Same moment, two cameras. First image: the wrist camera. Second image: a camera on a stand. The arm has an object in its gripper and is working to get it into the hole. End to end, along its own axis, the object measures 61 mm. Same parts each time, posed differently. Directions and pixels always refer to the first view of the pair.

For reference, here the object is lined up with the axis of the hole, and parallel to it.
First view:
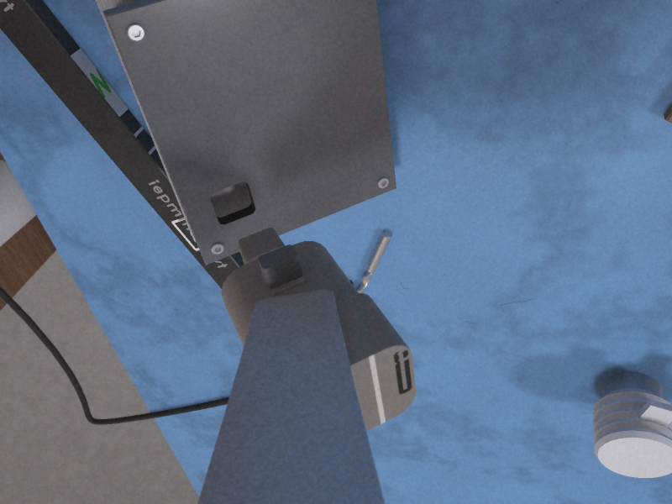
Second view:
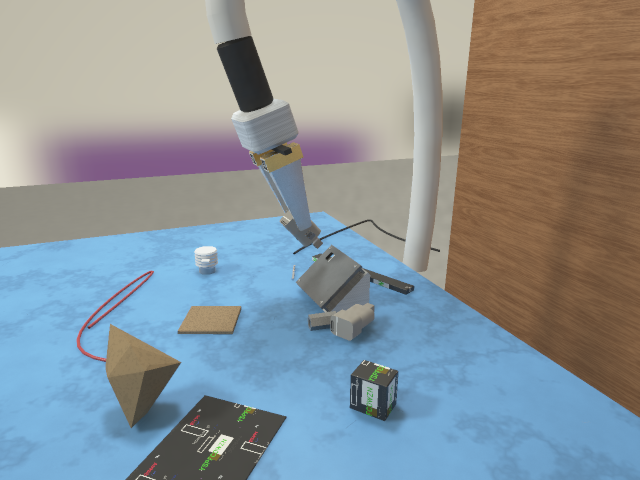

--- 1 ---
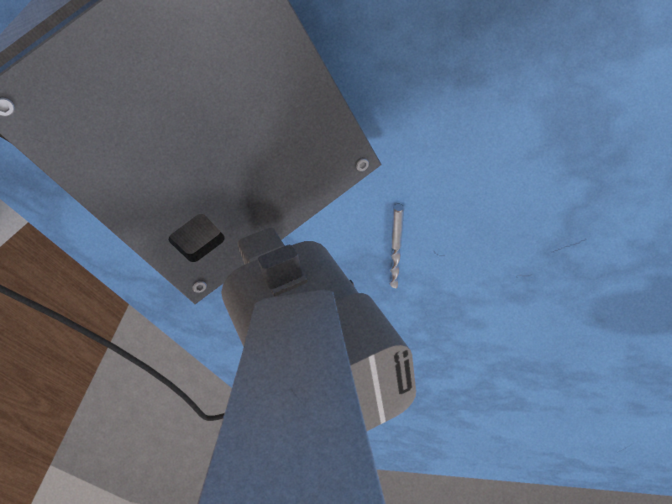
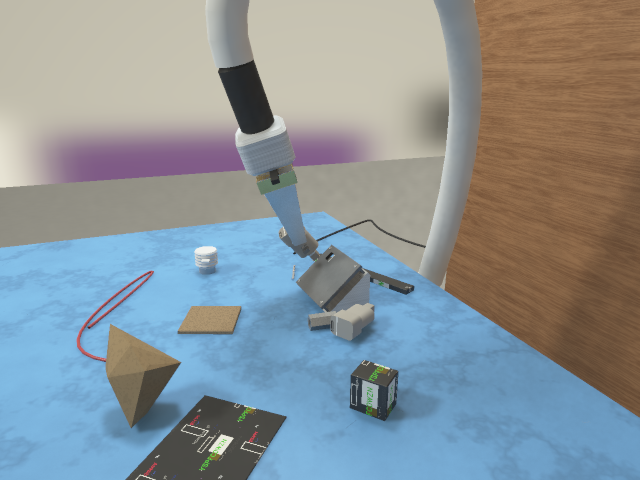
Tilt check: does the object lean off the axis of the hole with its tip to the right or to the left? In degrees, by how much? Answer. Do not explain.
0°
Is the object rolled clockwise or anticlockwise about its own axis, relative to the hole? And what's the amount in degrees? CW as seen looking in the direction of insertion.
clockwise, 19°
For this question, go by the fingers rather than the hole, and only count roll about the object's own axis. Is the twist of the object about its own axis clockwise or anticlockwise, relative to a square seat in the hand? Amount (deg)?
0°
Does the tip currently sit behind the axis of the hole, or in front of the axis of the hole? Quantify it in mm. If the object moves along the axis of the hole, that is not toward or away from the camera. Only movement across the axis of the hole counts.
behind, 5.2 mm
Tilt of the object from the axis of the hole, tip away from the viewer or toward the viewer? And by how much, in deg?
toward, 1°
